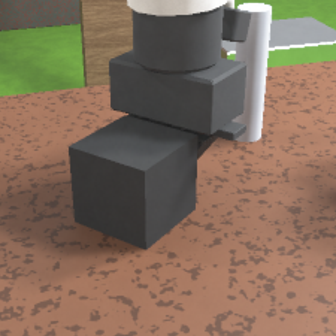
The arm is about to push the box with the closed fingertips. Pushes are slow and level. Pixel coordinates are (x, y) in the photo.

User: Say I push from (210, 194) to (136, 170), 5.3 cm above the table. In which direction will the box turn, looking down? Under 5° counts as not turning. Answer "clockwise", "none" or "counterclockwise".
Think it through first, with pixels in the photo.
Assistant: In the photo, it goes mostly left.
The center of mass is at (135, 179). Projected to the push's height, it's at (134, 148).
The push's line passes below the center of mass.
Pushing left, below the center of mass, turns it clockwise.
Answer: clockwise
